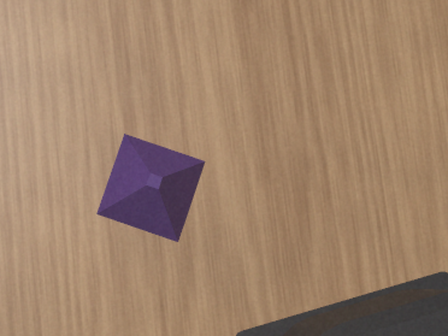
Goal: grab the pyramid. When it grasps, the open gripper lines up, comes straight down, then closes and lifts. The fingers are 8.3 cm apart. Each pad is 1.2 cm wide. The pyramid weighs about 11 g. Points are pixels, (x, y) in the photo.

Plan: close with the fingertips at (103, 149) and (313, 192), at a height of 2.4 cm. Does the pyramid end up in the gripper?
No
